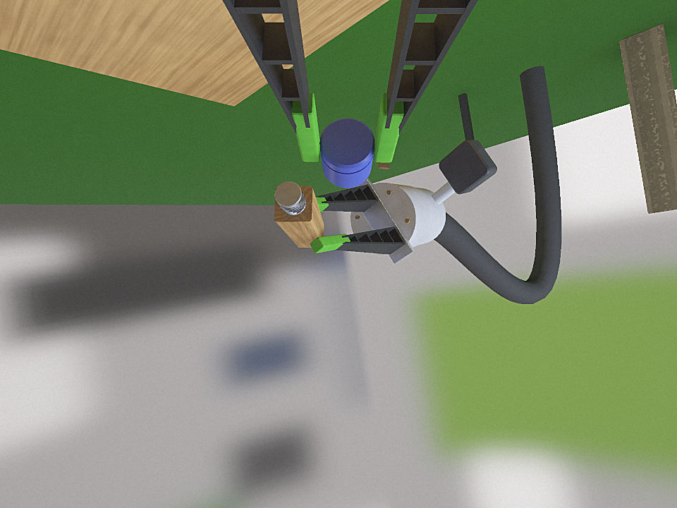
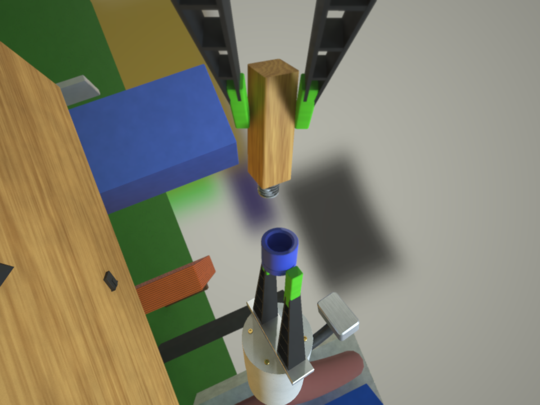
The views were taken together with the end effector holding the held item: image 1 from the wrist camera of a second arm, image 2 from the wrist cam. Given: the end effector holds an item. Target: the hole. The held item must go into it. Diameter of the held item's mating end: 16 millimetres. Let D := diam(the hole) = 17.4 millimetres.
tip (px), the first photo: (288, 193)
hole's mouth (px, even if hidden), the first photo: (346, 165)
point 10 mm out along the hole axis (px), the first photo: (346, 173)
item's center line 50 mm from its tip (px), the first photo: (303, 220)
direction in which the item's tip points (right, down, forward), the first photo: [-0.07, -0.21, -0.97]
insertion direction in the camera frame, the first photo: [-0.02, -0.22, -0.98]
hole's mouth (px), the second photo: (279, 240)
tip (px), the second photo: (268, 191)
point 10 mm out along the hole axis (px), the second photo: (280, 230)
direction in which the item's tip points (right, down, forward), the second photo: [-0.03, 0.71, 0.70]
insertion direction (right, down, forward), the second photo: [-0.01, 0.75, 0.66]
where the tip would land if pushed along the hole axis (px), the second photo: (268, 207)
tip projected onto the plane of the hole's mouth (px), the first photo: (283, 182)

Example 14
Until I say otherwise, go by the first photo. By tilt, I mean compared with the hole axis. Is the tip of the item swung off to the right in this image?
No.

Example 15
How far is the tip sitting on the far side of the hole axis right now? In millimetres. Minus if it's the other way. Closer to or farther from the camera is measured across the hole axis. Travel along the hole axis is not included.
-3

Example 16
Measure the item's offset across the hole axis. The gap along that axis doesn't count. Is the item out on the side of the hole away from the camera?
No

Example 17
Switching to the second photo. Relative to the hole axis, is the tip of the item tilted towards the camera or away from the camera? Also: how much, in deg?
away, 3°
